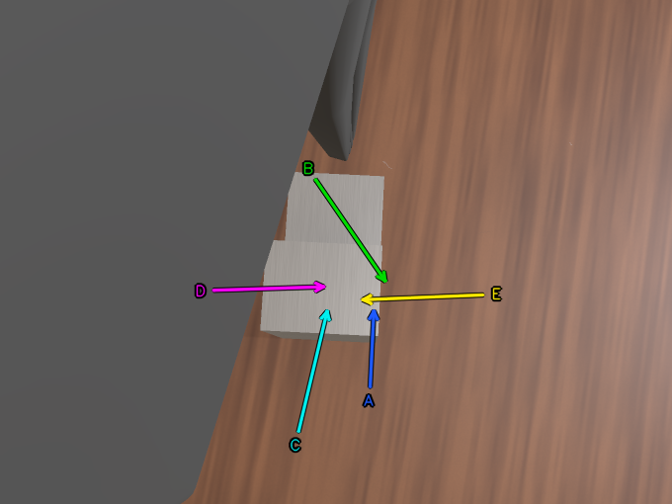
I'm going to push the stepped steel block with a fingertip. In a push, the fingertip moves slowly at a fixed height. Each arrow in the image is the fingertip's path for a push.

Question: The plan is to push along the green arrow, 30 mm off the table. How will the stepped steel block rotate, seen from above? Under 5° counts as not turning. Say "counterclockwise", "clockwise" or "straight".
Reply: clockwise
